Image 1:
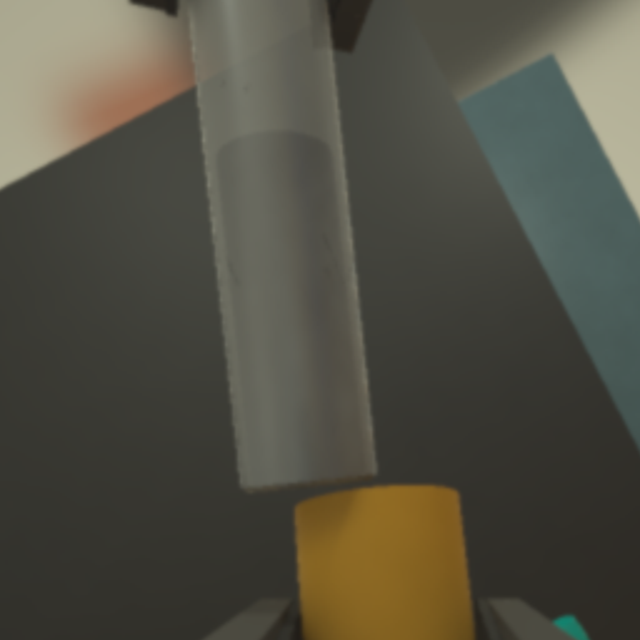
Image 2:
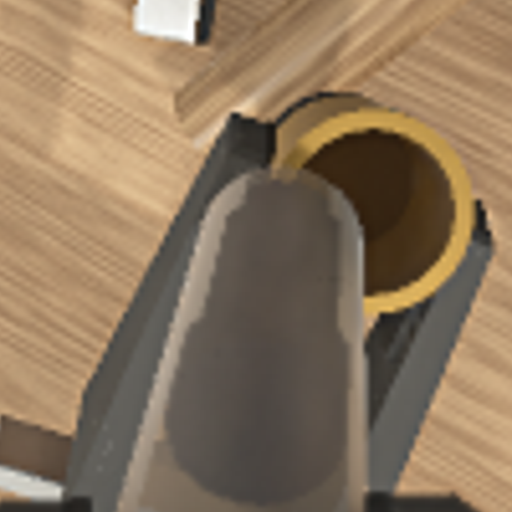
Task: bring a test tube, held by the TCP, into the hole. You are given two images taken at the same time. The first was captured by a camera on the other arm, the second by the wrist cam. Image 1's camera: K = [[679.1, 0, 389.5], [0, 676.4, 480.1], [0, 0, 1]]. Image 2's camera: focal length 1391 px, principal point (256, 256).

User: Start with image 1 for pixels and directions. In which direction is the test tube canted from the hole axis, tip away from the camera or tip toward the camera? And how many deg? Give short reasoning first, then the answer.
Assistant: Tip at (310, 485)
50 mm back along its center line: (282, 223)
If it were straight, that would be at (293, 248)
The difference has a component of 31.3 px toward the camera
At about 2.87 px/mm, that's 31.3 / 2.87 = 10.9 mm
Its back end leans asin(10.9 / 50) = 13° that way, so its tip points away from the camera
Answer: 13 deg away

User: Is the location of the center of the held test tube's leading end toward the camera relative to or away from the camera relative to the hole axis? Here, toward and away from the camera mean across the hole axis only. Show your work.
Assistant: Tip at (310, 485), hole at (376, 502)
Gap along the axis ≈ 2.9 mm
Pushed straight in, it lands at (311, 500)
Its miss has a component of 7.5 px toward the camera
Scale that way ≈ 0.89 px/mm
Offset = 7.5 / 0.89 = 8.4 mm
Answer: Toward

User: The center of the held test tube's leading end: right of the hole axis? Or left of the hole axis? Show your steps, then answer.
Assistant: Tip at (310, 485), hole at (376, 502)
Gap along the axis ≈ 2.9 mm
Pushed straight in, it lands at (311, 500)
Its miss has a component of 64.7 px left
Scale that way ≈ 5.12 px/mm
Offset = 64.7 / 5.12 = 12.6 mm
Answer: Left

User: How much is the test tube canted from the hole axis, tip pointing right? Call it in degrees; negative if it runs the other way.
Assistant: 1
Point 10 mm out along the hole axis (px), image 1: (372, 455)
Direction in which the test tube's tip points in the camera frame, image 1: [0.10, 0.99, 0.02]
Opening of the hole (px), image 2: (371, 213)
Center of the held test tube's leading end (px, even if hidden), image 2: (281, 242)
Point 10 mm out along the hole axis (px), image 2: (378, 221)
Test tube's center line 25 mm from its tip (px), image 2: (273, 303)
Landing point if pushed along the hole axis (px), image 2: (280, 239)

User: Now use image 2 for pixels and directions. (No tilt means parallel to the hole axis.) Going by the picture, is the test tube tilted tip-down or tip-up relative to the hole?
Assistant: tip-up

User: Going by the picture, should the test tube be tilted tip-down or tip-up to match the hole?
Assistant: tip-down

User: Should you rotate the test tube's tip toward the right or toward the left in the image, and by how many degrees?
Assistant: Toward the left, 5°
